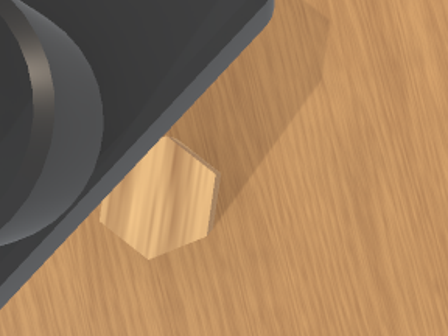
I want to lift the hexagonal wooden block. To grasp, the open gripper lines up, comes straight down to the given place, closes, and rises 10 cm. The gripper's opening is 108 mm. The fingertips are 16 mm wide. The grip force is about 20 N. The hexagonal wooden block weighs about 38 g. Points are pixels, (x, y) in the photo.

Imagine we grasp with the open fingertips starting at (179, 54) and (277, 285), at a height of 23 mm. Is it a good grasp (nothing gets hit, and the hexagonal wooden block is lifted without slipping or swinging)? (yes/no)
no
